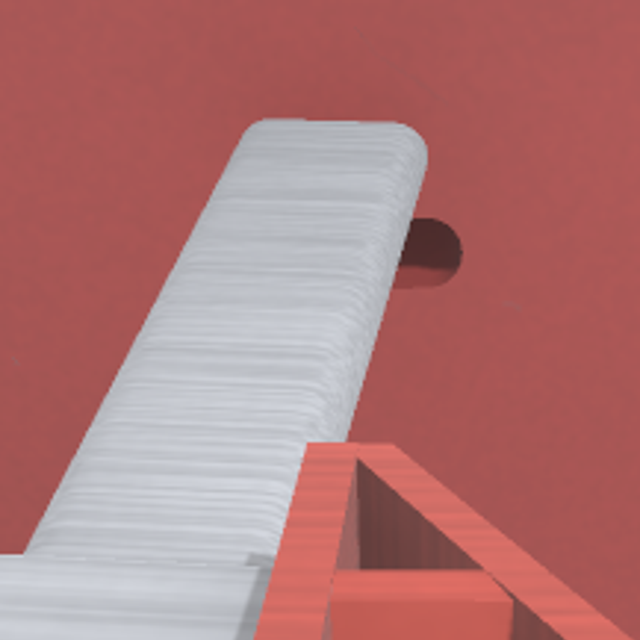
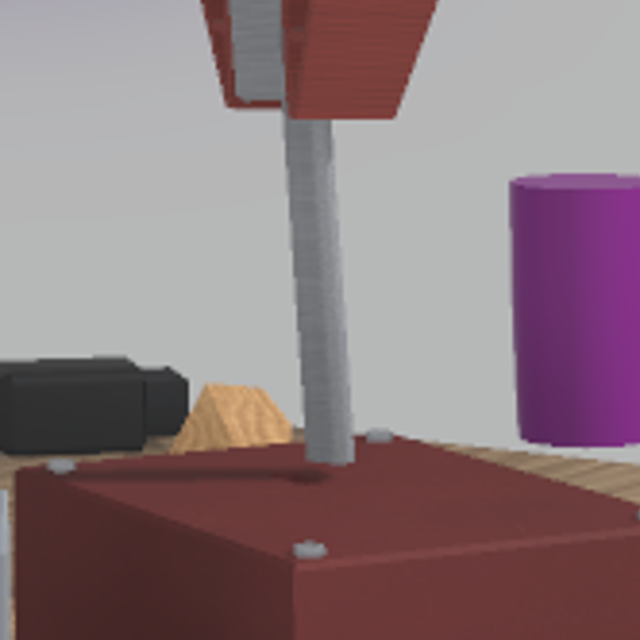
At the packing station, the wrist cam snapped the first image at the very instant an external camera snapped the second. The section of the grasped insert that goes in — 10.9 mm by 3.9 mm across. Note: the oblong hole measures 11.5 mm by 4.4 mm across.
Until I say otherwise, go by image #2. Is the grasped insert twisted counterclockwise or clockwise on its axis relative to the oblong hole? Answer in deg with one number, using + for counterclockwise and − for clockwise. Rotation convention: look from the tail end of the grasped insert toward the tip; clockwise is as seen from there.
-1
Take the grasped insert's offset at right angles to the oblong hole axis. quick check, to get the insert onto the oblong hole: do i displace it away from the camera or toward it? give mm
toward the camera, 4.7 mm
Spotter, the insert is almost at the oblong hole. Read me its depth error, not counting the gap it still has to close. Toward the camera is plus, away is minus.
-4.7 mm
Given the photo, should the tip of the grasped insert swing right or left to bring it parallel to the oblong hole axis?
left
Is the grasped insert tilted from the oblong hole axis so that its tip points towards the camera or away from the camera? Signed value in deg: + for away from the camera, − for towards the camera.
-4
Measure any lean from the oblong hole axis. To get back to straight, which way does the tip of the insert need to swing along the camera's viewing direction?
Away from the camera
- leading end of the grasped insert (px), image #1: (333, 153)
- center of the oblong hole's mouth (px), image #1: (366, 254)
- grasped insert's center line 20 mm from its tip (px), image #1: (272, 302)
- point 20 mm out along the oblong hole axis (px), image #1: (347, 402)
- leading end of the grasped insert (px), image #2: (330, 460)
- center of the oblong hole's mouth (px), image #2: (296, 478)
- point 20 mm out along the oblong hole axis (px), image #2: (295, 345)
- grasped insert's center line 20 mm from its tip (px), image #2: (321, 327)
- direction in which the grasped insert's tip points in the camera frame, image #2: [0.07, 1.00, 0.03]
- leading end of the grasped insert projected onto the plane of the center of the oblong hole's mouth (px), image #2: (331, 473)
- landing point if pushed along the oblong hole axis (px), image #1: (335, 143)
